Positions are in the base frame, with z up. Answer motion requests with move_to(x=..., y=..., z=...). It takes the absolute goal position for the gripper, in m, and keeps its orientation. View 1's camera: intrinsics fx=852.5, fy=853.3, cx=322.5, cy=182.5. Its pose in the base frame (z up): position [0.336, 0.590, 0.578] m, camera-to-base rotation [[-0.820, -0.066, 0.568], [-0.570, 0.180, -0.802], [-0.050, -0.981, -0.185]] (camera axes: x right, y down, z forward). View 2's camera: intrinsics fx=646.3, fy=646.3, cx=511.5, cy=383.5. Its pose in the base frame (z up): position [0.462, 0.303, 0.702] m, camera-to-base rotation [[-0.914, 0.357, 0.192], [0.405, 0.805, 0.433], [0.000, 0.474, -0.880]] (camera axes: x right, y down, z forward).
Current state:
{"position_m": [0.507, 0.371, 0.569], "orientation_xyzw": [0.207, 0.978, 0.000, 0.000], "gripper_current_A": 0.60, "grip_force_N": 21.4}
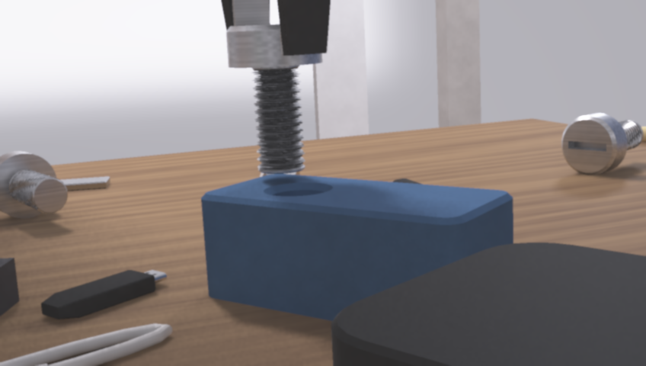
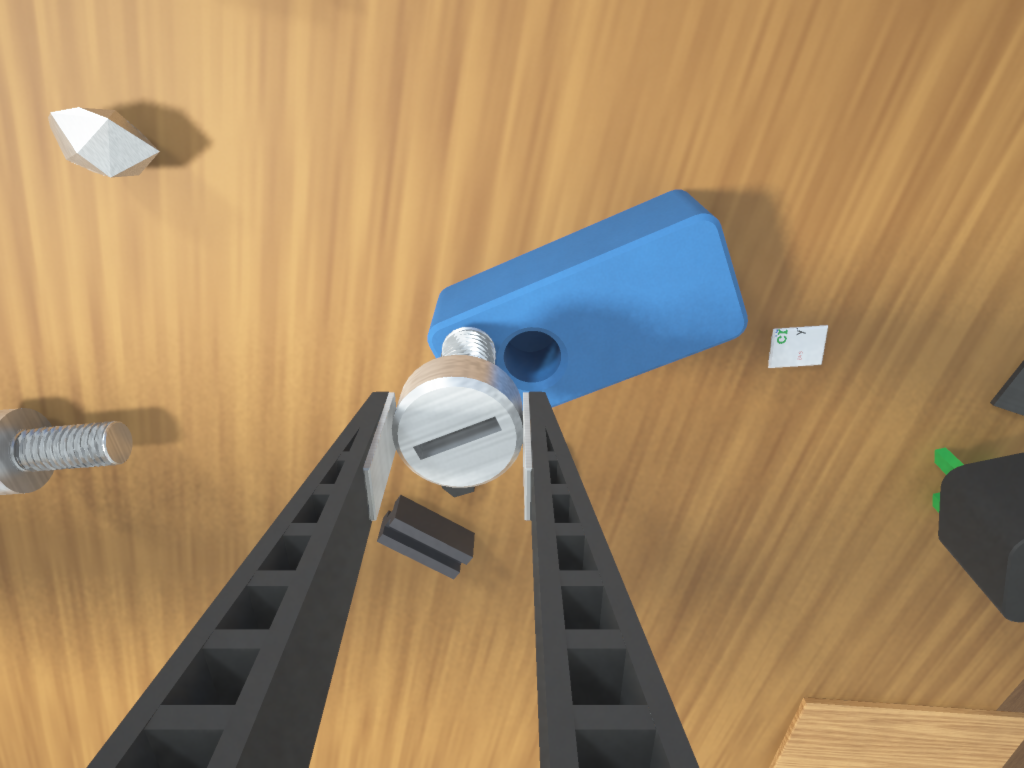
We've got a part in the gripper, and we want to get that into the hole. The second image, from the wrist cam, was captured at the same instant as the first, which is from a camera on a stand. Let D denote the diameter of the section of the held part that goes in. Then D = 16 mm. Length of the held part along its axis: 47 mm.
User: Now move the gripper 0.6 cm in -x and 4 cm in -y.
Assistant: move_to(x=0.501, y=0.331, z=0.569)

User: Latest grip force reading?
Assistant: 21.4 N
